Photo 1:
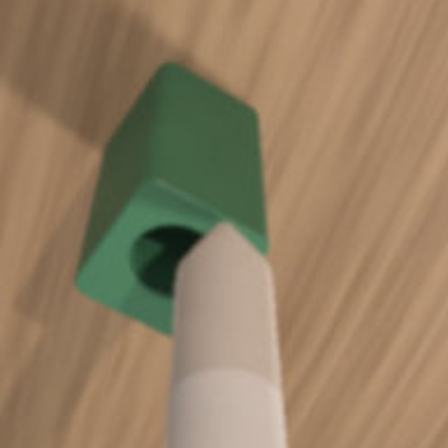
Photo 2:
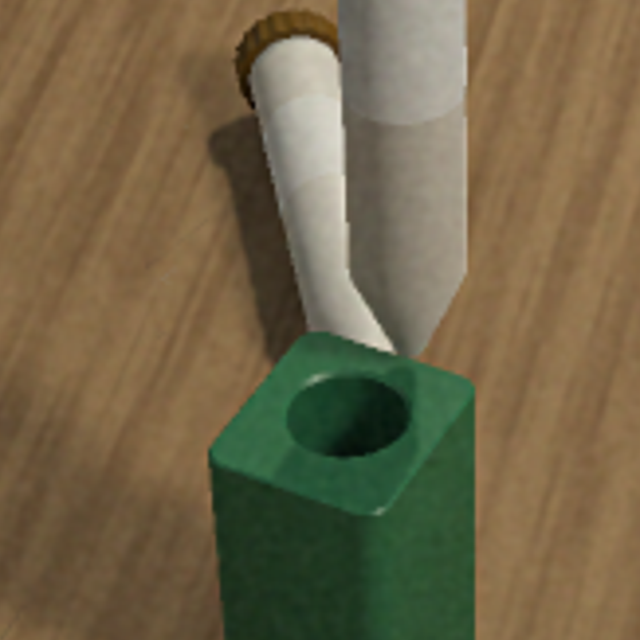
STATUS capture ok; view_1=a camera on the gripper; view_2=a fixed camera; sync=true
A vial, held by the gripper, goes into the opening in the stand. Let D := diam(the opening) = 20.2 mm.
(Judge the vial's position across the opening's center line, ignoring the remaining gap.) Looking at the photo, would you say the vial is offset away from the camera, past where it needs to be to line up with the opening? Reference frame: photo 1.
No
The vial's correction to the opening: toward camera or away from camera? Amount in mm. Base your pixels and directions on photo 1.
Away from camera, 11.6 mm.
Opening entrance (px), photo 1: (173, 263)
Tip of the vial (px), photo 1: (224, 231)
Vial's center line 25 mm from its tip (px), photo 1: (224, 304)
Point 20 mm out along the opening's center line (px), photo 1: (168, 320)
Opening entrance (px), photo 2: (346, 412)
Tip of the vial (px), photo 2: (409, 348)
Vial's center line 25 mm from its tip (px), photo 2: (406, 230)
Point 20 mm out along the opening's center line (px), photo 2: (342, 319)
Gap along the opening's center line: 3.2 mm
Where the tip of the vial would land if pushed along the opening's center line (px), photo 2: (409, 363)
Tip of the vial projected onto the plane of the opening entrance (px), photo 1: (224, 223)
